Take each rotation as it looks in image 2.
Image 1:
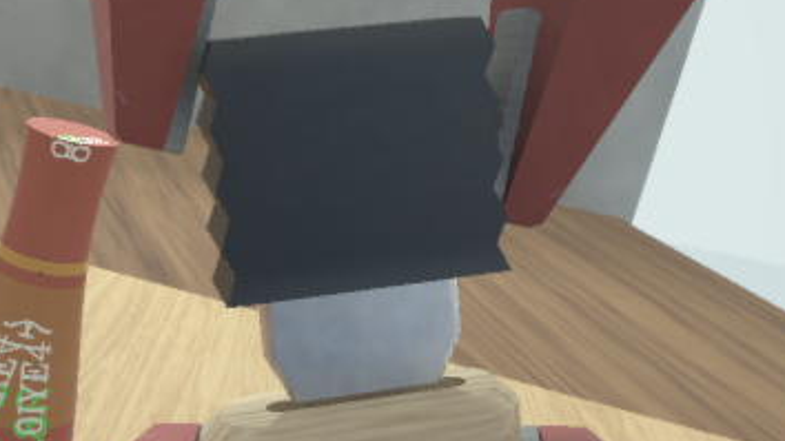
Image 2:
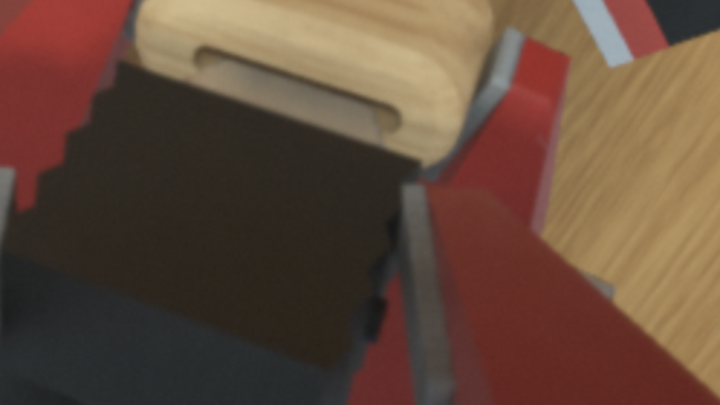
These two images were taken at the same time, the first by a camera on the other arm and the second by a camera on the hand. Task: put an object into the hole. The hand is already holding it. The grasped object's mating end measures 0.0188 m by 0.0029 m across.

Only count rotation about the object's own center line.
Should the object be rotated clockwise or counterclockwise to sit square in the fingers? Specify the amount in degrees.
Counterclockwise, 6 degrees
